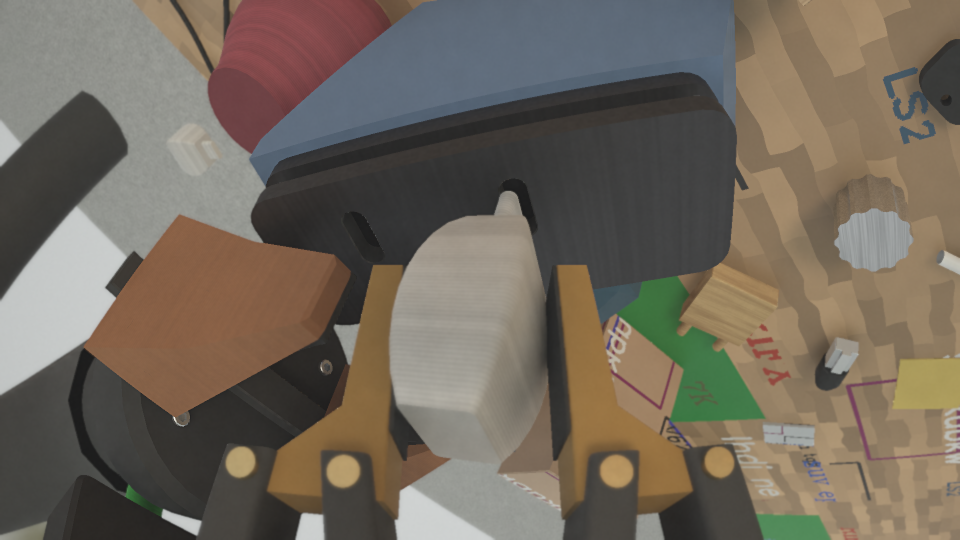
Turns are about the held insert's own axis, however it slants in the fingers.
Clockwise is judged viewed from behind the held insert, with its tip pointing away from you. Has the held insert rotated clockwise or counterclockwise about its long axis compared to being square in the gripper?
counterclockwise
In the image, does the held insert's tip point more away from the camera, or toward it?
away
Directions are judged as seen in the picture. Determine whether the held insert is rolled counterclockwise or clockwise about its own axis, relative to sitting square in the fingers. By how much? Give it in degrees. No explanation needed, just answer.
counterclockwise, 14°
